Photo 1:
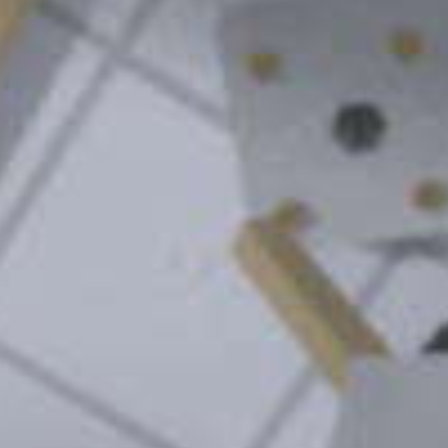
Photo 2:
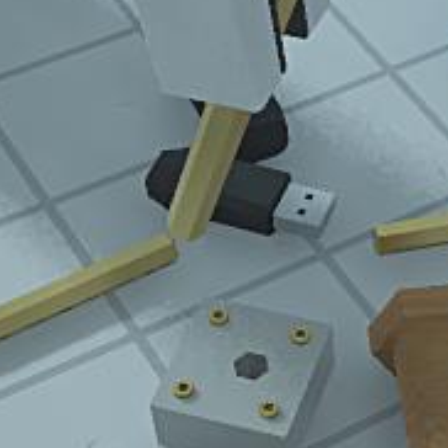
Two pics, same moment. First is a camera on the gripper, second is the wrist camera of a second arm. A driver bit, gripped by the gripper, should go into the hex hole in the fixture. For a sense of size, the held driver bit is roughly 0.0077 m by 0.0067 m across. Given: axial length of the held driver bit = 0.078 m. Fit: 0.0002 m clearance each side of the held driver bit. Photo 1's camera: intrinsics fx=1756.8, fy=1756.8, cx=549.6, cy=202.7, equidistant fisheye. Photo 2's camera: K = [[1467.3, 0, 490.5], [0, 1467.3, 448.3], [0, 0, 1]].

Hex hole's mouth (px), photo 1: (359,128)
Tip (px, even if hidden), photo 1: (261,243)
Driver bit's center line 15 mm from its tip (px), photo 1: (304,298)
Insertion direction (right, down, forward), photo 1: [-0.09, -0.34, 0.94]
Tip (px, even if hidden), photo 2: (184,227)
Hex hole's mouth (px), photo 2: (251,365)
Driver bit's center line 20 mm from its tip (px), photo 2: (205,171)
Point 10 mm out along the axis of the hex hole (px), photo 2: (247,335)
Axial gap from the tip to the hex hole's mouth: 38.6 mm
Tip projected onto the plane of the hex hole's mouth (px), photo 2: (205,353)
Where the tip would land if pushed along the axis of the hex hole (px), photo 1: (280,137)
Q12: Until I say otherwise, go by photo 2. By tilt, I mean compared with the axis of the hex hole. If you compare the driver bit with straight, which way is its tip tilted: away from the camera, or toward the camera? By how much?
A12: Away from the camera, 15 degrees
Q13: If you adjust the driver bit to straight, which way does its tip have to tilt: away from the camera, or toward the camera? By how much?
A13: Toward the camera, 15 degrees
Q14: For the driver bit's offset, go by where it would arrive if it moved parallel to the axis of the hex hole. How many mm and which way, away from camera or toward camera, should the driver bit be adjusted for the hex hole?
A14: 4.9 mm toward the camera.
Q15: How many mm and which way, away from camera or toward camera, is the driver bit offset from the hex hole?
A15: 4.9 mm away from the camera.
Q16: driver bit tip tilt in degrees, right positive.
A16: -16
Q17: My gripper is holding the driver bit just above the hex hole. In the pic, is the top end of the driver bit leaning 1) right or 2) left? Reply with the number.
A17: 1
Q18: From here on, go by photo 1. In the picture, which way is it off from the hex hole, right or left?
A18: left
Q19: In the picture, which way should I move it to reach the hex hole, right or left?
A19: right
